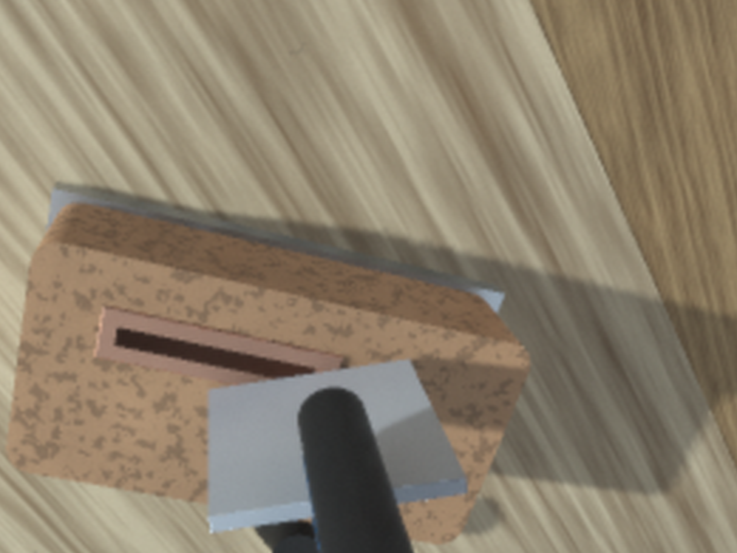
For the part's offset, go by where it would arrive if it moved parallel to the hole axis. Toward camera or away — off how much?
8.2 mm away from the camera.

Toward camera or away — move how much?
8.2 mm toward the camera.

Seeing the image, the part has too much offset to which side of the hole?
The right

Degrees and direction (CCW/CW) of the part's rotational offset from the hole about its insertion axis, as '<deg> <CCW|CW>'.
22 CCW

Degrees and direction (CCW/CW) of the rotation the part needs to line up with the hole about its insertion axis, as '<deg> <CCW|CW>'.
22 CW
